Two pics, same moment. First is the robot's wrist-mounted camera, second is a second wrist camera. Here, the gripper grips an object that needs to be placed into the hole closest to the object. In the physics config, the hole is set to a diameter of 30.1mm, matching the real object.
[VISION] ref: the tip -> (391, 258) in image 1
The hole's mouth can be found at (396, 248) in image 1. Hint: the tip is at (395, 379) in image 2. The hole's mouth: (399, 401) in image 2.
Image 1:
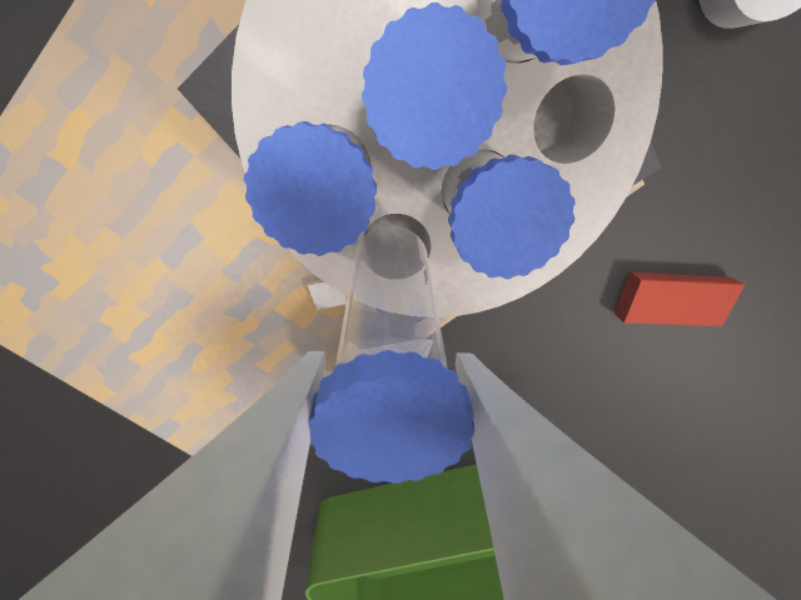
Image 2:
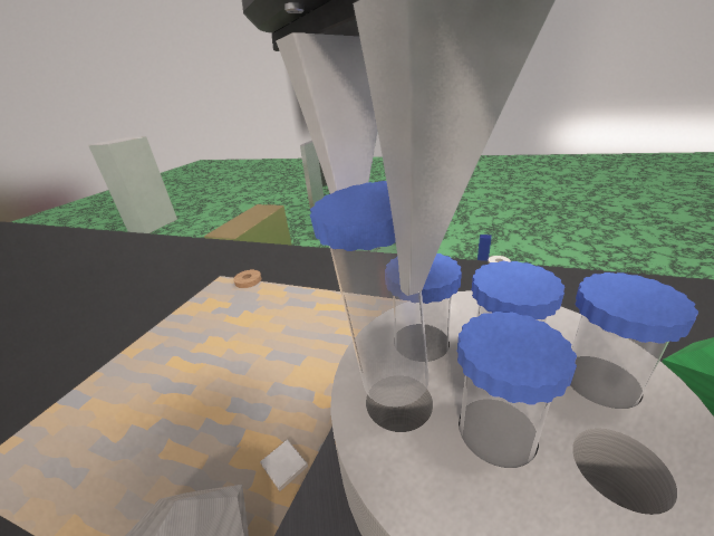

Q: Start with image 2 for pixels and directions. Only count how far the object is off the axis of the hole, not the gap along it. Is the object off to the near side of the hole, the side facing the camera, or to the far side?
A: far
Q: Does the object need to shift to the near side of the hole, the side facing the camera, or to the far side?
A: near
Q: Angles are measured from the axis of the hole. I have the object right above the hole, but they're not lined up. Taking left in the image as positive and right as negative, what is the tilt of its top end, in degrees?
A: 5°
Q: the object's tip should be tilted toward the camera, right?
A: yes
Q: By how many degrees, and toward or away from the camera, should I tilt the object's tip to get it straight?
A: 2 degrees, toward the camera.
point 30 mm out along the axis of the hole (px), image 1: (398, 277)
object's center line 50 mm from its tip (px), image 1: (391, 338)
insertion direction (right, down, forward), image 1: [-0.04, -0.48, 0.88]
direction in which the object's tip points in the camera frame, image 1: [-0.02, -0.56, 0.83]
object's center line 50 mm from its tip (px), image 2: (380, 287)
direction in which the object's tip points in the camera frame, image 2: [0.17, 0.84, 0.52]
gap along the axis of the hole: 12 mm
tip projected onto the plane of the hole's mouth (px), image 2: (396, 397)
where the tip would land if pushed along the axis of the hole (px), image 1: (390, 247)
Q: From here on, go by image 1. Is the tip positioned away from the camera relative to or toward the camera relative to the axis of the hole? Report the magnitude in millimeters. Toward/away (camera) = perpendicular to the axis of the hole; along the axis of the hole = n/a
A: 0 mm
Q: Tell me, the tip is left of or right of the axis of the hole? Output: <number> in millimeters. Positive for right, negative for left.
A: -2
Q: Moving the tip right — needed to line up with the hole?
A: yes
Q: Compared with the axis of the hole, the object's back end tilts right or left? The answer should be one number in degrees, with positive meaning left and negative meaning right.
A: 1
